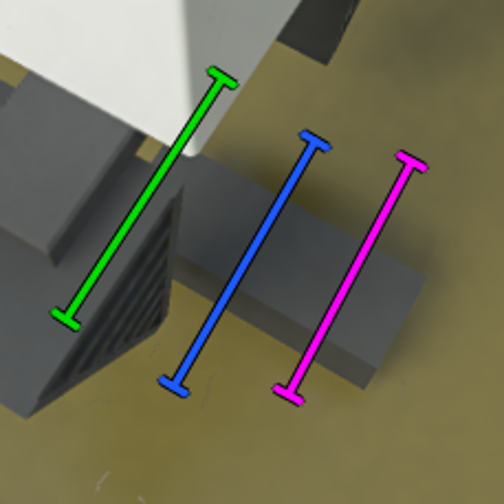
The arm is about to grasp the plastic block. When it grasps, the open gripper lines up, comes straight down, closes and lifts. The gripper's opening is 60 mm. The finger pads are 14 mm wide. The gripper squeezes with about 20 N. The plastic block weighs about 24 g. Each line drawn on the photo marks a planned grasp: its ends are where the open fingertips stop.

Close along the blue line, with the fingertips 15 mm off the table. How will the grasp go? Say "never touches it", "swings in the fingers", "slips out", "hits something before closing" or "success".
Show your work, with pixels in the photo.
Open fingertips: (173, 386) and (315, 141)
Way in: clear.
The fingers overlap it by 6 mm from their tips.
Width at the pads: 20 mm
Once gripped, the pads press on it head-on.
Weight: about 24 g
Center of mass: (266, 263), 3 mm horizontally from the middle of where it's gripped
The pads can hold that.
Answer: success
